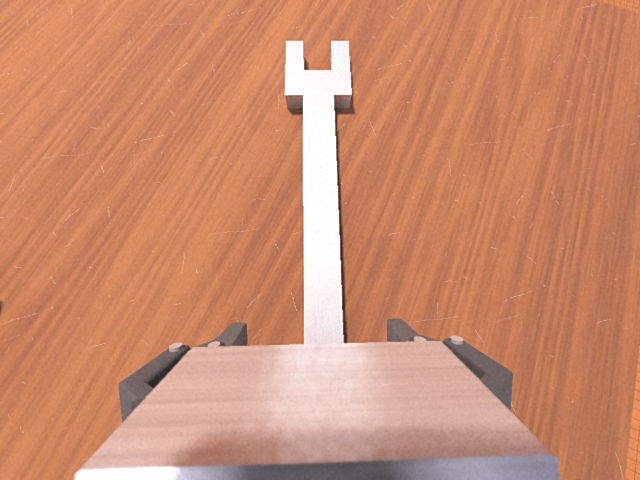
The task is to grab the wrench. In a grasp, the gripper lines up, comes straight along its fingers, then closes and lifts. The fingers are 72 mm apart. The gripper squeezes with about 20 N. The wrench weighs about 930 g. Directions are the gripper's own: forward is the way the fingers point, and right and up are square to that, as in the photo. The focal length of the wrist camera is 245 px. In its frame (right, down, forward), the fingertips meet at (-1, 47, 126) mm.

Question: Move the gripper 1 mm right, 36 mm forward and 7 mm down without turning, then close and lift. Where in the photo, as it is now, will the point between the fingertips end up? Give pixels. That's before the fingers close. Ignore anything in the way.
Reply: (319, 315)

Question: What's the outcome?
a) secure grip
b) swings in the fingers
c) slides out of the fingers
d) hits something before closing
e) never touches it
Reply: b

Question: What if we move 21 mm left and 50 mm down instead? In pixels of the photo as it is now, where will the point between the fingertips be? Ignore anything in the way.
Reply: (279, 421)

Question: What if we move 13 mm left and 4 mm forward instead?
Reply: (293, 328)

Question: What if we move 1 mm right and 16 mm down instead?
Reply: (319, 361)

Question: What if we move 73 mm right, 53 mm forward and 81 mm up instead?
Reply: (418, 182)
